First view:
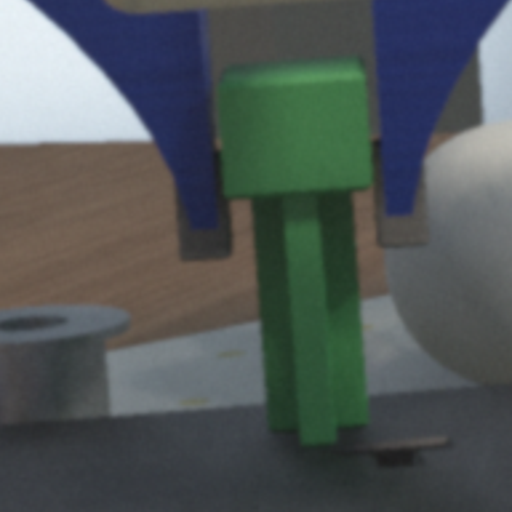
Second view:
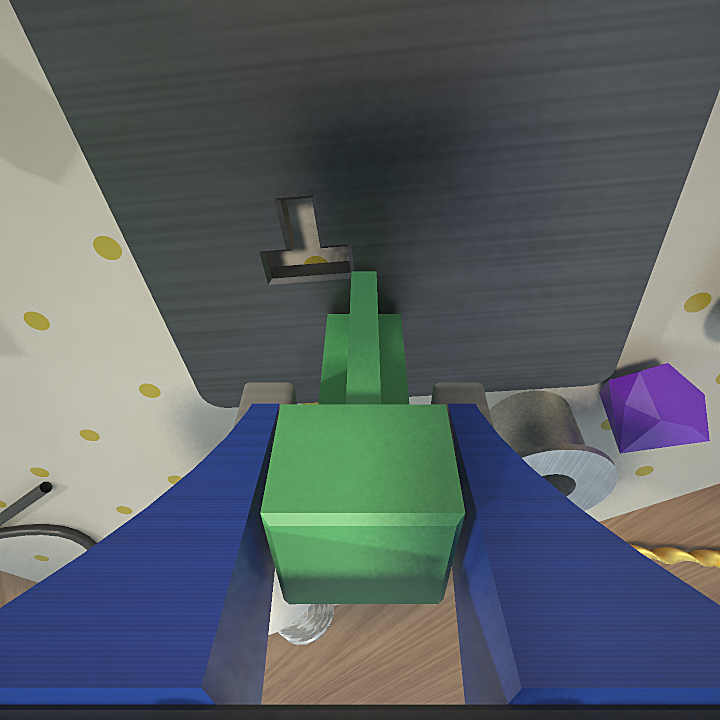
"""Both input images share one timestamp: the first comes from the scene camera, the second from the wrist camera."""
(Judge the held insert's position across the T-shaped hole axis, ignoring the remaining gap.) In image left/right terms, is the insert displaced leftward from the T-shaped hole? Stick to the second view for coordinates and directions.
No
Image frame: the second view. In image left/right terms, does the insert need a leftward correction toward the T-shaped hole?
Yes
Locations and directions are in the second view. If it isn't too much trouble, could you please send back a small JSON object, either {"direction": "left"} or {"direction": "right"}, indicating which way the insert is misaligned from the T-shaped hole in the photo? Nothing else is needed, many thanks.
{"direction": "right"}
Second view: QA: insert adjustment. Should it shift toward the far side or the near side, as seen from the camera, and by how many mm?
Near side, 13 mm
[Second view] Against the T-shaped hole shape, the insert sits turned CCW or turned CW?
CW
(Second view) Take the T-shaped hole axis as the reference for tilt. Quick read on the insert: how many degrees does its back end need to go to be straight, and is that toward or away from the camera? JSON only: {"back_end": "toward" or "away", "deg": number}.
{"back_end": "away", "deg": 2}
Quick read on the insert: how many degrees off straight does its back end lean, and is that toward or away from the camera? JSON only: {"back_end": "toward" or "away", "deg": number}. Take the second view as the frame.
{"back_end": "toward", "deg": 2}
